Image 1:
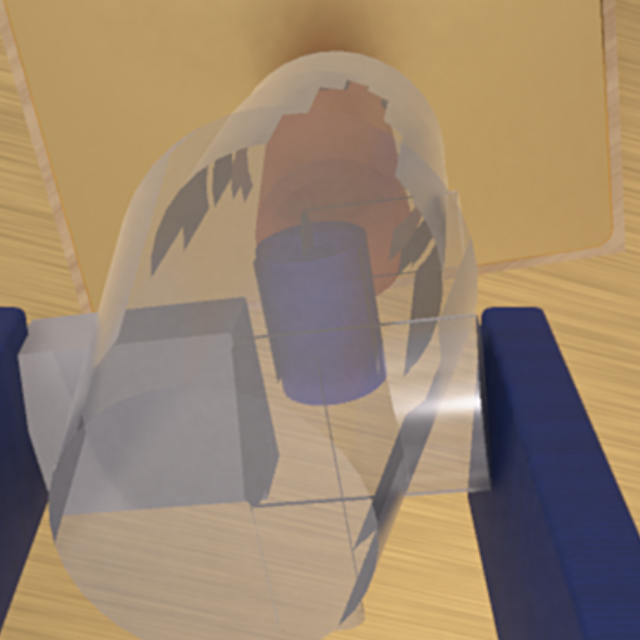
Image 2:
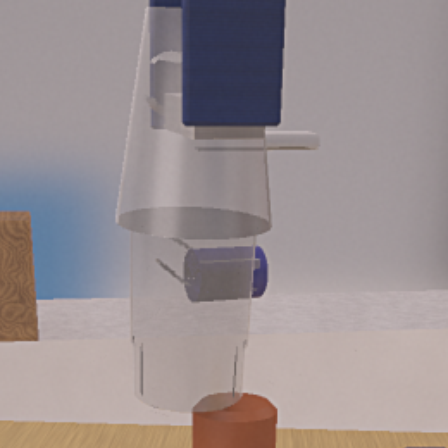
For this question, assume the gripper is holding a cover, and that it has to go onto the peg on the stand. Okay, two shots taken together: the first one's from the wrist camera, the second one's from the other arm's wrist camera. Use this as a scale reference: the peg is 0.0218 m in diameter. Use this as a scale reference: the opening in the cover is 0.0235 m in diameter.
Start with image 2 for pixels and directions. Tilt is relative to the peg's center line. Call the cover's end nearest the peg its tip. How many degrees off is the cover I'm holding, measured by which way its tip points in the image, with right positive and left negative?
-2°

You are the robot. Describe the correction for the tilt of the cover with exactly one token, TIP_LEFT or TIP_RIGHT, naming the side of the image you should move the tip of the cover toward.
TIP_RIGHT

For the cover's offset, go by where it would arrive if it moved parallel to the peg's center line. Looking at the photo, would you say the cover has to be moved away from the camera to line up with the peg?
Yes

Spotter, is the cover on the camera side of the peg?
Yes

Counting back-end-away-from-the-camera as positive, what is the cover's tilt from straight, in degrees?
-7 degrees

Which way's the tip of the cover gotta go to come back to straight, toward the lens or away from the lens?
Toward

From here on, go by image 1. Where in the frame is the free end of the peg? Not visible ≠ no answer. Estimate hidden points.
x=334, y=240

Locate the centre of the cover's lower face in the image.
x=337, y=159

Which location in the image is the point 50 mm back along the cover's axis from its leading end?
x=281, y=326

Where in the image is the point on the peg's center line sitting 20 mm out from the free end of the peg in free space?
x=337, y=300

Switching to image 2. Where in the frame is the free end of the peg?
x=235, y=401

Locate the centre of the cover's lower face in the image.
x=187, y=391

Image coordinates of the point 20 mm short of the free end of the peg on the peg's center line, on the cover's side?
x=237, y=322

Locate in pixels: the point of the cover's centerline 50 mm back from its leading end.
x=195, y=178

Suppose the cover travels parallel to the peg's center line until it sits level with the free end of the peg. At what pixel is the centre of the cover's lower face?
x=187, y=403

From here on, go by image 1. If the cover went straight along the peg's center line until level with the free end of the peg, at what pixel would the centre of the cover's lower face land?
x=337, y=152

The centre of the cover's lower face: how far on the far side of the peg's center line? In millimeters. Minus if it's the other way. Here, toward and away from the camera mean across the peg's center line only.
-12

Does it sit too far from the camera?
No.

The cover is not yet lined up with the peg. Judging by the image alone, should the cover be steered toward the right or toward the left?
Toward the left

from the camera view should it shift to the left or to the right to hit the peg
to the left
